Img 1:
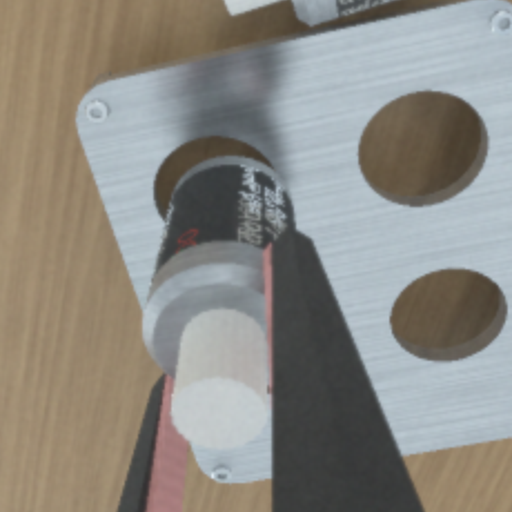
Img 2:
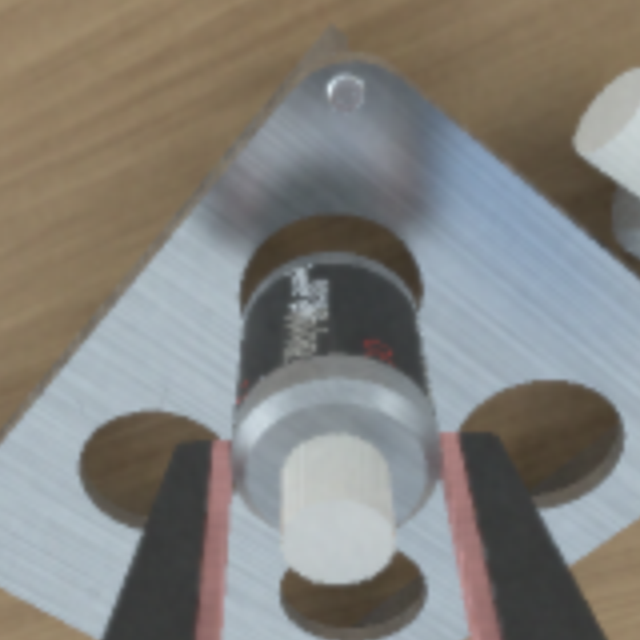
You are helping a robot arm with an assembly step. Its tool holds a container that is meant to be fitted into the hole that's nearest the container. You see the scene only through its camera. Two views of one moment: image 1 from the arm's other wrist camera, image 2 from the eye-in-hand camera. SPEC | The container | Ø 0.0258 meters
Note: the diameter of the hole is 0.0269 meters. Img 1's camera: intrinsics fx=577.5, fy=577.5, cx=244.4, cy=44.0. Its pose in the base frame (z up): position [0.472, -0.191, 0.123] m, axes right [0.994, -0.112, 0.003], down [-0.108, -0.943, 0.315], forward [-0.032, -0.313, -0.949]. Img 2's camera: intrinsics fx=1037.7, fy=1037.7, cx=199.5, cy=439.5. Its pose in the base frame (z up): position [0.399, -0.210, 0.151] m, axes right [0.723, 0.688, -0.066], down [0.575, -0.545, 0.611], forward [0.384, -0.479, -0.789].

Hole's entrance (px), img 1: (216, 193)
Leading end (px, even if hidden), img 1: (232, 205)
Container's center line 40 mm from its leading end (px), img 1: (222, 364)
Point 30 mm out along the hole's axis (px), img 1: (208, 296)
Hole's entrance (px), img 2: (330, 297)
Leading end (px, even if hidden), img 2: (329, 324)
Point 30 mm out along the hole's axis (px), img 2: (338, 419)
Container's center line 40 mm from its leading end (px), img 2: (335, 497)
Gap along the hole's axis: 1 mm
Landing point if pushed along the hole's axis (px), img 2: (329, 322)
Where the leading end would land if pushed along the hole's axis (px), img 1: (232, 203)
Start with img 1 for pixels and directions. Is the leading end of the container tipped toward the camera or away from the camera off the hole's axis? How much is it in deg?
Toward, 0.2°
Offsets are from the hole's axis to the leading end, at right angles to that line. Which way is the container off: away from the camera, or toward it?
away
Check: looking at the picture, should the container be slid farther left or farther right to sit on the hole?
Farther left
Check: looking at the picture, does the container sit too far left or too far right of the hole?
Too far right
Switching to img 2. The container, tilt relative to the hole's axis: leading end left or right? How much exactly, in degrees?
Right, 0.8°
